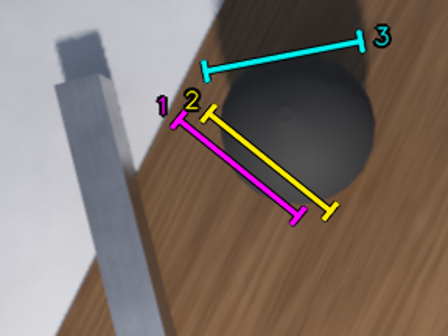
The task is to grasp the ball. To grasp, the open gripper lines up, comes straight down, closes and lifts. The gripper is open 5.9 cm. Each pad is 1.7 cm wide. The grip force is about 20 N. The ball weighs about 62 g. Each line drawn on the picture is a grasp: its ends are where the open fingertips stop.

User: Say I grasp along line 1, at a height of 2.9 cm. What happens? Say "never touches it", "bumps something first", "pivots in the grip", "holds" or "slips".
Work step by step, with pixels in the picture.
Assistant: Open fingertips: (178, 119) and (298, 215)
Way in: a finger hits the ball at (311, 195).
Answer: bumps something first
